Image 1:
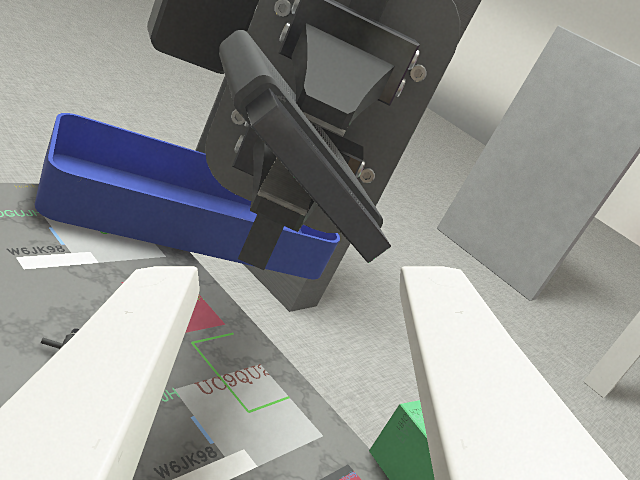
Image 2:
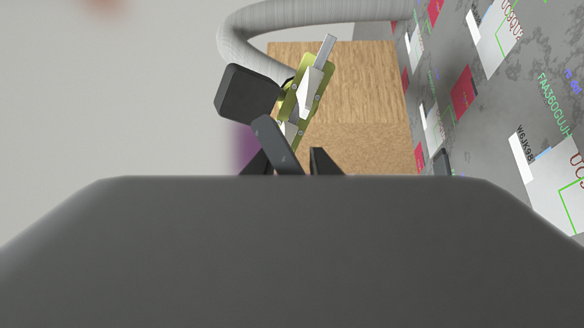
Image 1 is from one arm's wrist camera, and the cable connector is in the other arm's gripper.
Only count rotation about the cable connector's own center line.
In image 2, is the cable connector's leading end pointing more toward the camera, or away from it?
Away
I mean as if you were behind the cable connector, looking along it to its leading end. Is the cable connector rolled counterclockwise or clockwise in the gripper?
Counterclockwise
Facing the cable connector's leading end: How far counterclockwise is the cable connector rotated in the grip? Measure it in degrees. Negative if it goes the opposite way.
-29
